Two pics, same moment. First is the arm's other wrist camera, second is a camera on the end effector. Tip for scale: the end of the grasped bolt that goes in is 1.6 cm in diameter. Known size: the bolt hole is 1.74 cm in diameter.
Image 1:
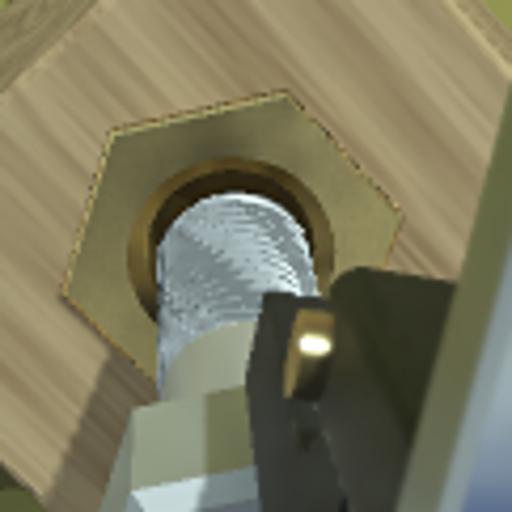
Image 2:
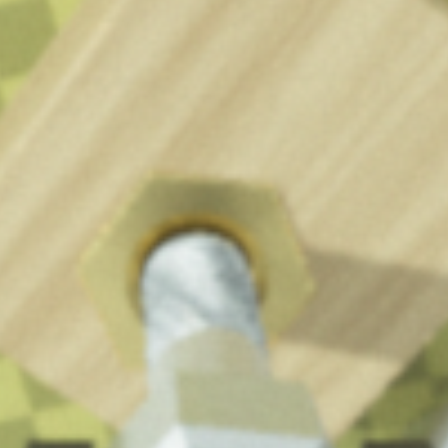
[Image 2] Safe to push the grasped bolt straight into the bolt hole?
Yes. It's lined up and straight, so guide it straight in.
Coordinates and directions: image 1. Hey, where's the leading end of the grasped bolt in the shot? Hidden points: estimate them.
[233, 263]
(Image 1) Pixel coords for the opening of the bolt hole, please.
[231, 257]
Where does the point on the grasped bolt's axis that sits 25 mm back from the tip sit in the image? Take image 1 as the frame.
[244, 362]
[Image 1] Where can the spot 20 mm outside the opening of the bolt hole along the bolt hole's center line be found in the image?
[239, 333]
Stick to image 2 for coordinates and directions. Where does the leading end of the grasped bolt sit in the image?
[197, 284]
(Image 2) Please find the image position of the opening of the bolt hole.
[196, 281]
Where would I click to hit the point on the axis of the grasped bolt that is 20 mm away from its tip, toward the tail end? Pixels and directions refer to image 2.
[204, 339]
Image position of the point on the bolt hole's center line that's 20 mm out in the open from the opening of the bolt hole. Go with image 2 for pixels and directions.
[203, 335]
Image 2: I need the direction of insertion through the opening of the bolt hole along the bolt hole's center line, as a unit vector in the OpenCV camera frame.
[0.00, -0.46, 0.89]
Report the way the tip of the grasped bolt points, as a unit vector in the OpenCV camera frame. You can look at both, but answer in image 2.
[0.00, -0.46, 0.89]
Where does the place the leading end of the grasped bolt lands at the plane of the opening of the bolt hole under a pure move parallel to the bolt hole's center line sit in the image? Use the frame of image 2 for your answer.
[197, 279]
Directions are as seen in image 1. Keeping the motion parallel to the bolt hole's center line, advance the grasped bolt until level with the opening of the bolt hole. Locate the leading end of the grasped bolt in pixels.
[233, 257]
